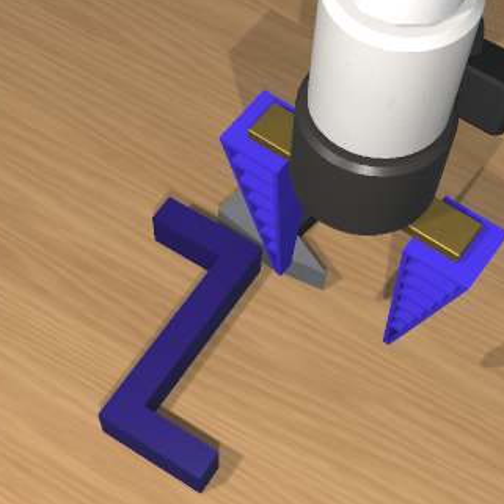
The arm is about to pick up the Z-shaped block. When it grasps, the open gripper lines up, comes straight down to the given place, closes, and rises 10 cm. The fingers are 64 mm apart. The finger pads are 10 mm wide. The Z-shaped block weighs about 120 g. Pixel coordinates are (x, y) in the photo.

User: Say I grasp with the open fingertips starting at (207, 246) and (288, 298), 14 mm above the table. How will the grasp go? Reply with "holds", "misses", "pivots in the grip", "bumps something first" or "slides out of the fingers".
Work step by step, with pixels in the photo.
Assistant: Way in: a finger hits the Z-shaped block at (212, 229).
Answer: bumps something first
